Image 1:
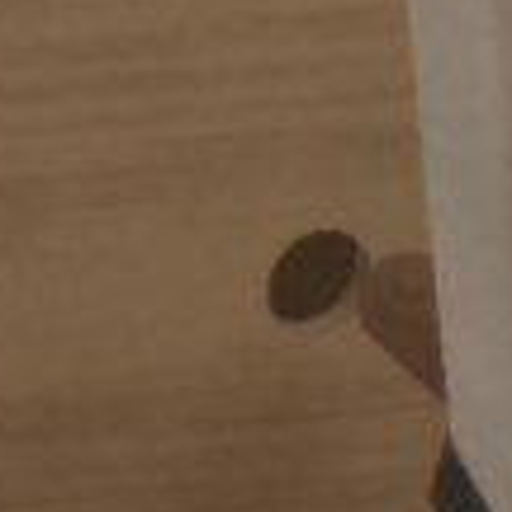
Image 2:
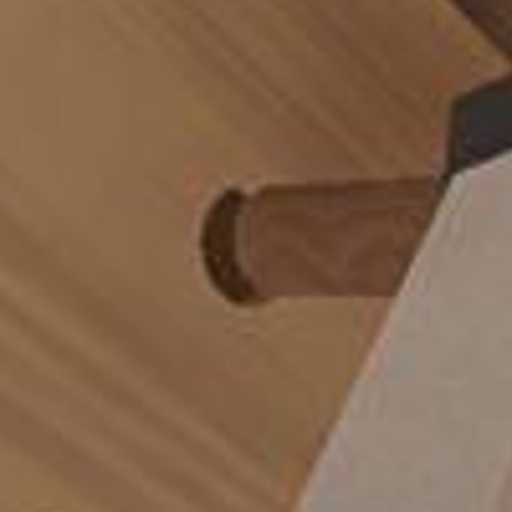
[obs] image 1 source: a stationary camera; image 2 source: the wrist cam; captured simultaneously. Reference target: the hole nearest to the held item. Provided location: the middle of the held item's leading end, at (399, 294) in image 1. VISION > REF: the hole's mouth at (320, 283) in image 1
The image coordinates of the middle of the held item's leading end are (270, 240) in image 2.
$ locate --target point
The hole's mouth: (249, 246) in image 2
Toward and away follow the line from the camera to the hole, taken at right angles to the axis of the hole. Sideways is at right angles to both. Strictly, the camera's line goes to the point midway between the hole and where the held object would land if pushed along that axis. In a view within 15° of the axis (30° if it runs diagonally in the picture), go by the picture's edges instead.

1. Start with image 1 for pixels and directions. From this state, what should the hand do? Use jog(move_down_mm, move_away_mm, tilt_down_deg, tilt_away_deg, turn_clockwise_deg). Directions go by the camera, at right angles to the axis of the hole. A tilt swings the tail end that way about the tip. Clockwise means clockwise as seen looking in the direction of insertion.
jog(3.5, -1.2, 0, 0, 0)
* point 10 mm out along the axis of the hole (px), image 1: (378, 337)
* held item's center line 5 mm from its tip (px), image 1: (430, 321)
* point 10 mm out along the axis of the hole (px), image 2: (341, 244)
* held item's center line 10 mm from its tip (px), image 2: (369, 238)
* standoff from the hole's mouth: 7 mm
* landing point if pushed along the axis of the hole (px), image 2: (210, 241)
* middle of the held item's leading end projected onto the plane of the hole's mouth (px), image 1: (359, 258)
